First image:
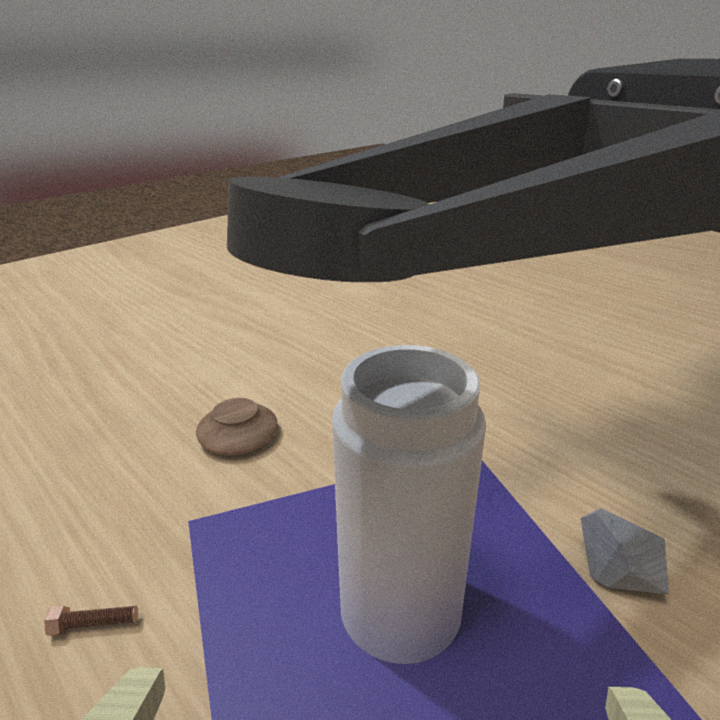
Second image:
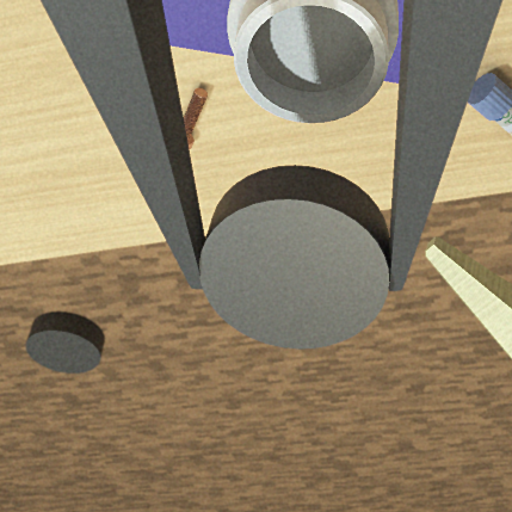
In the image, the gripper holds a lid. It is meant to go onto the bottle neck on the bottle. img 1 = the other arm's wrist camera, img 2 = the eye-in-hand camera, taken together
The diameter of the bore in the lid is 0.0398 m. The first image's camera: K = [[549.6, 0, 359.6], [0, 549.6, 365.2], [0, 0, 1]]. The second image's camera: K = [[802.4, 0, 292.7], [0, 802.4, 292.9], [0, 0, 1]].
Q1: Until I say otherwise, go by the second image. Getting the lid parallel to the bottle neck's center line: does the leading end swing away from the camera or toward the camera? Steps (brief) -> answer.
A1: If it were straight, the lid would be seen about 47° from end-on
It's seen about 37° from end-on
Its rear end leans 47 - 37 = 10° toward the camera, so its leading end points away from the camera
Answer: Toward
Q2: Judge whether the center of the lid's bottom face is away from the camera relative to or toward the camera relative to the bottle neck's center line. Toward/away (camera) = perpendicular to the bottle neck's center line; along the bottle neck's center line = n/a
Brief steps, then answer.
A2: The second image: leading end at (299, 242), bottle neck at (310, 63)
The first image: leading end at (324, 256), bottle neck at (409, 376)
Let g be the gap along the axis, d the offset away from the second image's camera, and s the offset to the right in the second image
s ≈ -0.2 mm
In the second image it looks 41.2 mm out along the axis: 0.57 g + 0.82 d = 41.2
In the first image it looks 26.1 mm out along the axis: 0.85 g - 0.28 d - 0.44 s = 26.1
Solving: g = 38.4 mm, d = 23.6 mm
Answer: Away
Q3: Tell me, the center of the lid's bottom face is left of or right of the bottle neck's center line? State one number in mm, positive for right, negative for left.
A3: -0.2
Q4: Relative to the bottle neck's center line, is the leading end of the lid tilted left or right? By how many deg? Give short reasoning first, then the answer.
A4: Leading end at (299, 242)
10 mm back along its center line: (295, 268)
If it were straight, that would be at (297, 274)
The difference has a component of 2.5 px left
At about 4.35 px/mm, that's 2.5 / 4.35 = 0.6 mm
Its rear end leans asin(0.6 / 10) = 3° that way, so its leading end points right
Answer: 3 deg right
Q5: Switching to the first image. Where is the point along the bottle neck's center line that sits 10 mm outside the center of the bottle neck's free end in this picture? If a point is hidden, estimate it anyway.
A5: (411, 344)
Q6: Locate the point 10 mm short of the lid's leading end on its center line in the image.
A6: (329, 211)
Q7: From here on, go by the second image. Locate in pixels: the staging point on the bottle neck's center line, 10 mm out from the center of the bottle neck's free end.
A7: (309, 88)
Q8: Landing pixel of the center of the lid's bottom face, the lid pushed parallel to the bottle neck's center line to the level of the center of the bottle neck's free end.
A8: (305, 138)
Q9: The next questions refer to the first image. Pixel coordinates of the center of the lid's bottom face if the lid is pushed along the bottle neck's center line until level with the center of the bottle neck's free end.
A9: (331, 398)
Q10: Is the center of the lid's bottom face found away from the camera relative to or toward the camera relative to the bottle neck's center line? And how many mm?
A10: 10.9 mm toward
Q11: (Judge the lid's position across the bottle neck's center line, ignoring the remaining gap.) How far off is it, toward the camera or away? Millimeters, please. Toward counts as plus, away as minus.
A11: +10.9 mm
